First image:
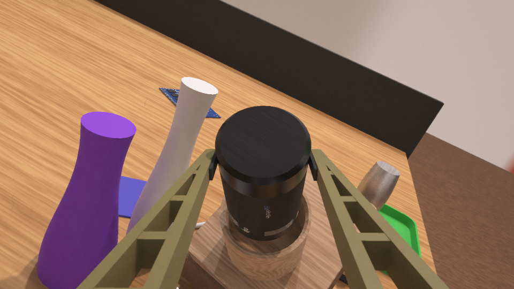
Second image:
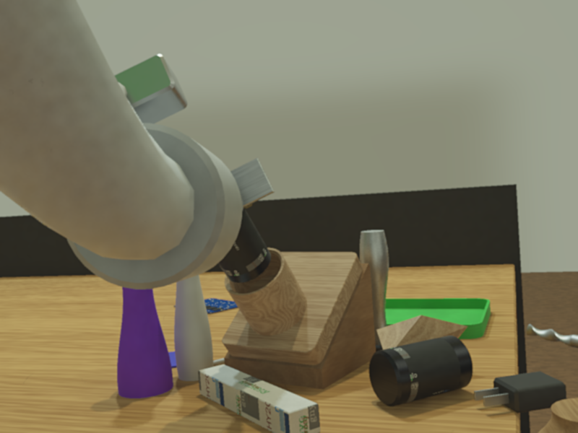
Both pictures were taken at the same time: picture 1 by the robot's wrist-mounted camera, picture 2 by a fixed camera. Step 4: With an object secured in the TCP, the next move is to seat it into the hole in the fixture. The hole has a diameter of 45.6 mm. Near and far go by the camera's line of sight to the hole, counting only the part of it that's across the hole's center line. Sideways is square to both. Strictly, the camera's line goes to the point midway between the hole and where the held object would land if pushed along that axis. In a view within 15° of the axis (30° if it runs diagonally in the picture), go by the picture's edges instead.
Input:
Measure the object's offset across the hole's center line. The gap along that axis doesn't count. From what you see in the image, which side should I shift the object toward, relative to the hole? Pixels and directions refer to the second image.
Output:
The right

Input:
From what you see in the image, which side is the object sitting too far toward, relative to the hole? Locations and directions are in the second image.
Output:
The left
